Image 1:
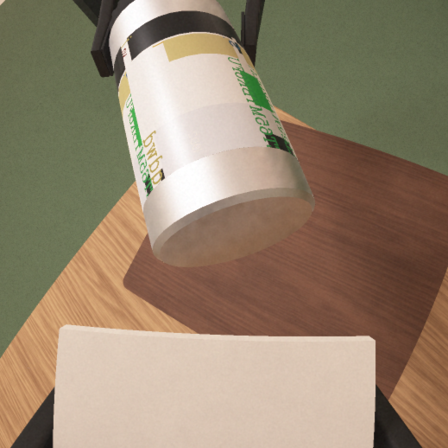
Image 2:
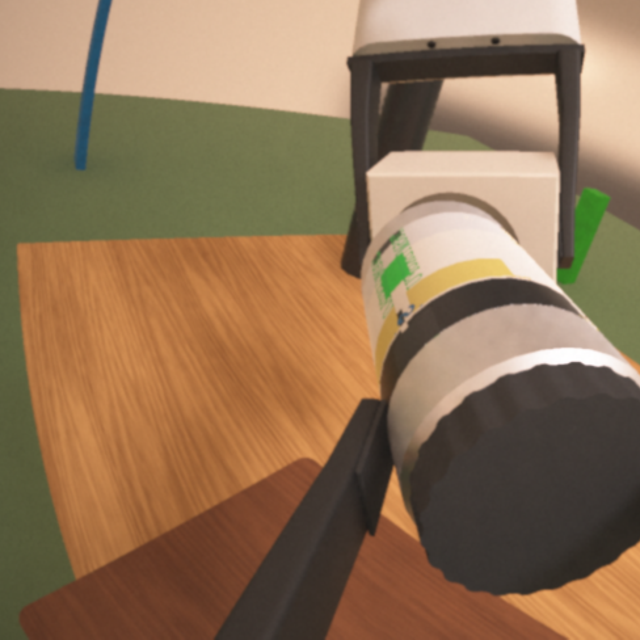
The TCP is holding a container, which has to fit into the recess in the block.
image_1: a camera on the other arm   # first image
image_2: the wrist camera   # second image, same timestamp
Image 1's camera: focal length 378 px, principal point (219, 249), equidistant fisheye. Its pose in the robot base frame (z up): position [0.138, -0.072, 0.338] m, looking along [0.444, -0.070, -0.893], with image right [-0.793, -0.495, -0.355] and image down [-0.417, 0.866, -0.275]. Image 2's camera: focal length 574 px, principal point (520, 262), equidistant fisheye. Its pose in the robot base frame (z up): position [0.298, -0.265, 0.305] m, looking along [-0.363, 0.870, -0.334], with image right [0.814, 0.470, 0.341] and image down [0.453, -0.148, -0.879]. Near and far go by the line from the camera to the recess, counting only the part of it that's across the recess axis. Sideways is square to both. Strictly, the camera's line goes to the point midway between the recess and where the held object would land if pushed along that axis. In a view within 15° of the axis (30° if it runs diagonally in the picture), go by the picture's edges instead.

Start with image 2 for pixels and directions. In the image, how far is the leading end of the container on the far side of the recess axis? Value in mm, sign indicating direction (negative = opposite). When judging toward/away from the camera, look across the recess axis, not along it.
-7.4

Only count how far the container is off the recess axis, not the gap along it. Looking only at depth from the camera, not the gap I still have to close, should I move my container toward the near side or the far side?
Toward the far side.

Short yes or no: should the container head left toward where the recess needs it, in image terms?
No

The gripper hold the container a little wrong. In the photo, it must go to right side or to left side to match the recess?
Right side

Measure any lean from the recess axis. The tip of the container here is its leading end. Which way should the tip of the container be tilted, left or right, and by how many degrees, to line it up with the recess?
Right, 18 degrees
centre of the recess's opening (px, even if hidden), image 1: (233, 342)
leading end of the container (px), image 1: (237, 236)
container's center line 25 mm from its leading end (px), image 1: (217, 177)
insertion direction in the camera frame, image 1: [-0.04, 0.96, -0.29]
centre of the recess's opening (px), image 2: (451, 260)
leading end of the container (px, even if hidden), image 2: (439, 275)
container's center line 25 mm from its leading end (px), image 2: (452, 303)
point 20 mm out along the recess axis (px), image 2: (445, 277)
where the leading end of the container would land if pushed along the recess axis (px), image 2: (450, 244)
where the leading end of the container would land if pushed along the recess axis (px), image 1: (234, 341)

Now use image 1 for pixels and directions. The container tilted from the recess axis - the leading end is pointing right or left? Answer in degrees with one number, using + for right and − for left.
+19

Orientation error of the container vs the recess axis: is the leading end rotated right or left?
right
